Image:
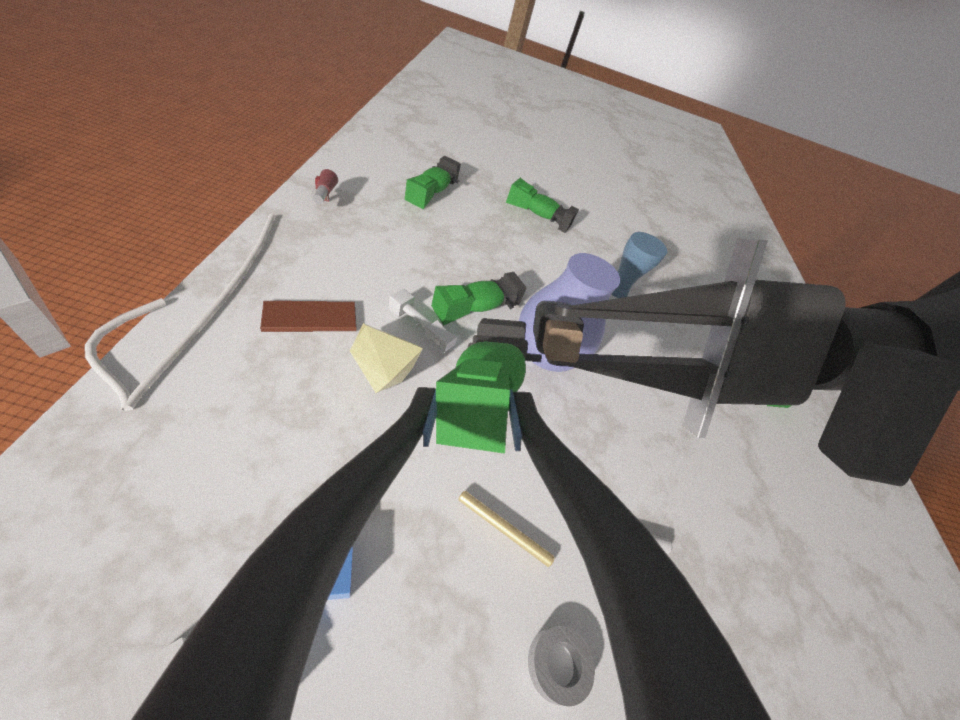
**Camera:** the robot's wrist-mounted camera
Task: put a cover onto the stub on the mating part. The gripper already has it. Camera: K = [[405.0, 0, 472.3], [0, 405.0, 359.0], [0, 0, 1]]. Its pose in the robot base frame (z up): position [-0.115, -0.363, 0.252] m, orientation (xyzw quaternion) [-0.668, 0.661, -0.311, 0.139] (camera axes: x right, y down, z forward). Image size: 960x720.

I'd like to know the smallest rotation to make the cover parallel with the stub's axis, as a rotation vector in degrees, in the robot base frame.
[4, 4, 4]

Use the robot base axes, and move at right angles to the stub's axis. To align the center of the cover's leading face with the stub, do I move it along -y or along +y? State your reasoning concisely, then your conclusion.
Move right ≈ 30.7 mm, along [-0.03, -0.90, 0.44]
Move to the far side ≈ 9.1 mm, along [-0.58, -0.34, -0.74]
y: 30.7 × -0.9 + 9.1 × -0.34 = -30.7 mm
Answer: -y

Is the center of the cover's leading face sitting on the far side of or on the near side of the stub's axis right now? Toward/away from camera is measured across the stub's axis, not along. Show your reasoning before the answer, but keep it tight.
Leading end at (502,341), stub at (563,345)
Gap along the axis ≈ 4.2 mm
Pushed straight on, it lands at (502,338)
Its miss has a component of 16.7 px to the near side
Scale that way ≈ 1.83 px/mm
Offset = 16.7 / 1.83 = 9.1 mm
Answer: near side

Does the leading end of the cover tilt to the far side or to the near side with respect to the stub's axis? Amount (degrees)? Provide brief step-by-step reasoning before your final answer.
Leading end at (502,341)
50 mm back along its center line: (486,380)
If it were straight, that would be at (499,375)
The difference has a component of 3.3 px to the far side
At about 2.34 px/mm, that's 3.3 / 2.34 = 1.4 mm
Its tail end leans asin(1.4 / 50) = 2° that way, so its leading end points to the near side
Answer: near side, 2 degrees

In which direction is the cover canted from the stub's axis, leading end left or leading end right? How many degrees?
right, 6 degrees

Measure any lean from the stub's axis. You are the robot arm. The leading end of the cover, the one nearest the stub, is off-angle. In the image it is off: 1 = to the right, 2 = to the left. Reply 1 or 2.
1

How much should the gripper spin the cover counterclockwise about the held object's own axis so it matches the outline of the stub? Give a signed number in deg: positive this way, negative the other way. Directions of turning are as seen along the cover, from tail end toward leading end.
-3

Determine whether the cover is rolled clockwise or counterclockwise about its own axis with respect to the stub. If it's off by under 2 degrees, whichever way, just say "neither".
counterclockwise

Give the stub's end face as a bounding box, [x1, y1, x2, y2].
[544, 327, 583, 363]

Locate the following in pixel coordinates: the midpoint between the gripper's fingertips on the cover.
(474,393)

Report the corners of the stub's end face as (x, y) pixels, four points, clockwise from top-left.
(549,327), (583,331), (577,363), (544,359)

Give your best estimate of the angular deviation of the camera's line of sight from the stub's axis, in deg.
18 degrees

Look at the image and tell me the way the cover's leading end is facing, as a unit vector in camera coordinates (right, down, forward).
[0.20, -0.36, 0.91]

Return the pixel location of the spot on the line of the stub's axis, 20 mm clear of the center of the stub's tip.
(568,357)

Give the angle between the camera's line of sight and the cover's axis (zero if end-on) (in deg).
20 degrees

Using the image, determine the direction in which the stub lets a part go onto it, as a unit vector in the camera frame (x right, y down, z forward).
[0.09, -0.32, 0.94]

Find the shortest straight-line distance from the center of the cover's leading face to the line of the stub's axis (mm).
32.0 mm
